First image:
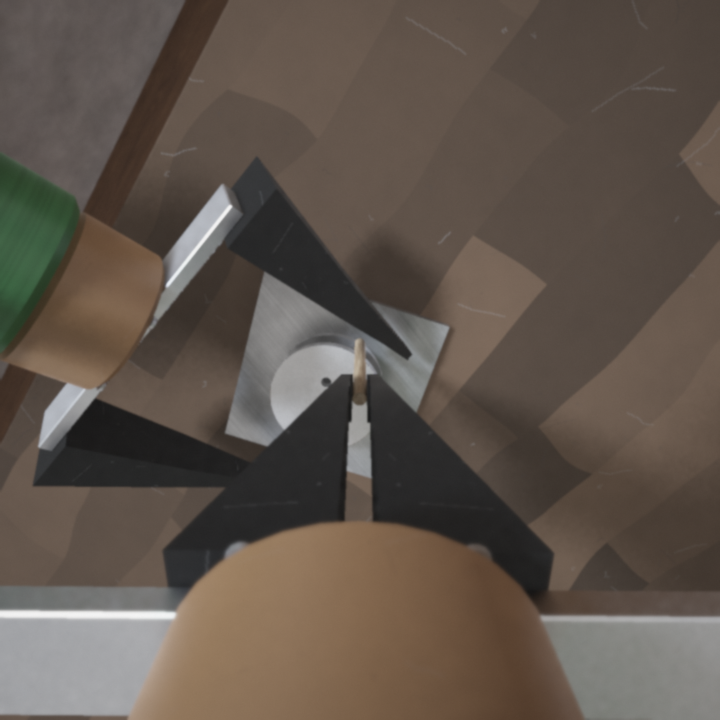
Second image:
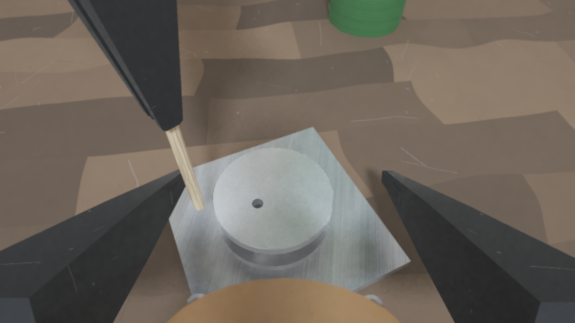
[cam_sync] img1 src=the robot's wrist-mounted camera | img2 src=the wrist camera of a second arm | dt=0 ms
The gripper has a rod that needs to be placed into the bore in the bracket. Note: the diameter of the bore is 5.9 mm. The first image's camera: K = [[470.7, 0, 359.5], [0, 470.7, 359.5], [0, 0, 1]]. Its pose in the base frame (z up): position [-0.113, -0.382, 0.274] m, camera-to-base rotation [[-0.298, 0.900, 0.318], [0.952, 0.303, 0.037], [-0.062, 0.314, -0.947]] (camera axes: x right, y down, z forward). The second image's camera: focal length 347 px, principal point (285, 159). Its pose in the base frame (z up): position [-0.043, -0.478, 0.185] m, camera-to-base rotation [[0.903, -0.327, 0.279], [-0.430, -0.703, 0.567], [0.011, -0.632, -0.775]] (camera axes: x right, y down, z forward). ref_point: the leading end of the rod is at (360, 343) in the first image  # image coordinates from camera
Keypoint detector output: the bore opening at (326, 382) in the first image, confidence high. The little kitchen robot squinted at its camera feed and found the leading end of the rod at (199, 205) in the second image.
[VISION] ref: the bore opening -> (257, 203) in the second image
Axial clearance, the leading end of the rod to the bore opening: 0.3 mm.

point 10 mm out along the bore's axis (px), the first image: (323, 389)
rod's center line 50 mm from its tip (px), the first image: (359, 377)
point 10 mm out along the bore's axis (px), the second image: (256, 192)
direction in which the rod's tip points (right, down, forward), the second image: [0.02, 0.67, 0.74]
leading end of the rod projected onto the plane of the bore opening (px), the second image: (199, 206)
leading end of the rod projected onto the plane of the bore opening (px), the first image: (360, 343)

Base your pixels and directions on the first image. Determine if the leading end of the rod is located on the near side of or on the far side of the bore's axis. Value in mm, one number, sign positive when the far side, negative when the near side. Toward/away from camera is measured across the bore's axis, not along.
-27.3

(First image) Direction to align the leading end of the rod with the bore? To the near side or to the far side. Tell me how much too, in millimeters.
far side, 27.3 mm

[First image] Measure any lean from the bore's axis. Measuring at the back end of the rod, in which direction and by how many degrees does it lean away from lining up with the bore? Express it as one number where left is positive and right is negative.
-4°

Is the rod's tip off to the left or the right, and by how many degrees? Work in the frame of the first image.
The left, 4°
